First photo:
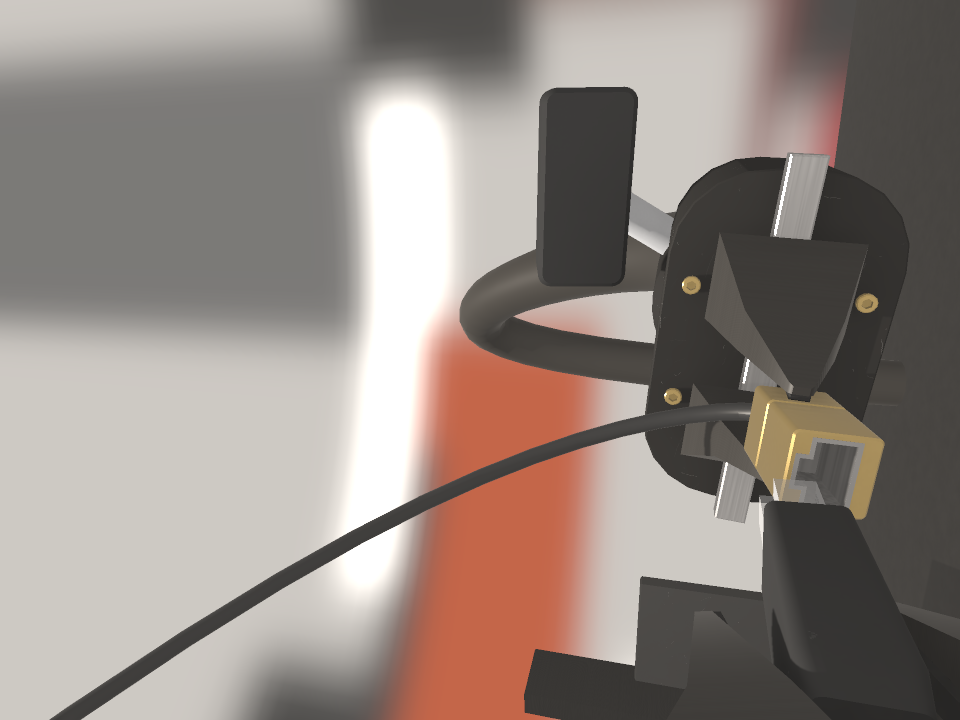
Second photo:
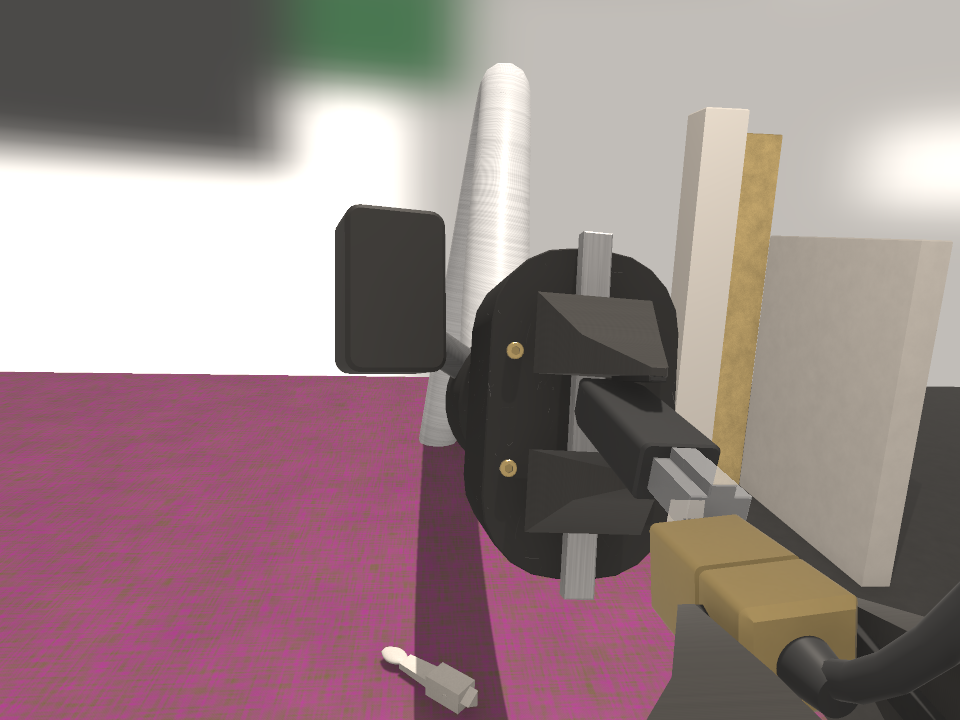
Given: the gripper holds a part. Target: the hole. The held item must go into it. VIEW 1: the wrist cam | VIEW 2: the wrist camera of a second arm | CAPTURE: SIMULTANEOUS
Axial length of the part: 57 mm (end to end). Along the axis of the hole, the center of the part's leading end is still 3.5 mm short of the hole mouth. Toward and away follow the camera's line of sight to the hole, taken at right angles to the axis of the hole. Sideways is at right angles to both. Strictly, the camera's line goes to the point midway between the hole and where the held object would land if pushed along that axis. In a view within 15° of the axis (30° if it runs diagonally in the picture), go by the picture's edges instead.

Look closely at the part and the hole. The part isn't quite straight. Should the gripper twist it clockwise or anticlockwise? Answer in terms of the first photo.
clockwise
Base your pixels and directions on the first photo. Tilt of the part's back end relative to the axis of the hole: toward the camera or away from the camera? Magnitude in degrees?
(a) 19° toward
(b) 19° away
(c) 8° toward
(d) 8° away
c
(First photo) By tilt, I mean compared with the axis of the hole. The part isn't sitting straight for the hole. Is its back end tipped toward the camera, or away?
Toward
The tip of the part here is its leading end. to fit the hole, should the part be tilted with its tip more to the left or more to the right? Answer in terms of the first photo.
left
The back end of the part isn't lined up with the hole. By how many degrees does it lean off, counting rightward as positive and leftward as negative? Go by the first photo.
-7°
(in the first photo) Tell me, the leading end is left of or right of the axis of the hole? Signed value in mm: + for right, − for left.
-8.5
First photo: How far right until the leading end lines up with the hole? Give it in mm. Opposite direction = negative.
+8.5
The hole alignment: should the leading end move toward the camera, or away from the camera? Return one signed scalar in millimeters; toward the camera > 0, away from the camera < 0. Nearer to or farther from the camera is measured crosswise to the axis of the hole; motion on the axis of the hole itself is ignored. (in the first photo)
+0.2
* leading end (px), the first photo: [793, 510]
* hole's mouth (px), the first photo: [830, 475]
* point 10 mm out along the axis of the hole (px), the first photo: [853, 501]
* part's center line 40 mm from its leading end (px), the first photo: [834, 656]
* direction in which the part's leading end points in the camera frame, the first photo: [0.34, -0.20, 0.92]
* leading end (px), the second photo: [717, 514]
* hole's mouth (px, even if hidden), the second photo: [694, 561]
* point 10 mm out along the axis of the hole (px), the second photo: [669, 537]
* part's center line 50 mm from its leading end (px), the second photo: [612, 407]
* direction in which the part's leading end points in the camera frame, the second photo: [0.16, 0.29, -0.94]
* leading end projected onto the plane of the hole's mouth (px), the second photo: [728, 521]
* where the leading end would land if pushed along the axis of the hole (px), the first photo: [787, 501]
